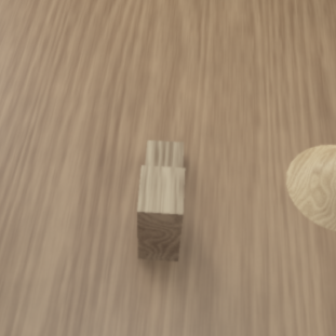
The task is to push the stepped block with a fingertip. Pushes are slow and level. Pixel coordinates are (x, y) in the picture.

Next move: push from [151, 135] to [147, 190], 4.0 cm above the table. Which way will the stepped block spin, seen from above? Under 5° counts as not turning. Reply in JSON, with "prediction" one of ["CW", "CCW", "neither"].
{"prediction": "CCW"}
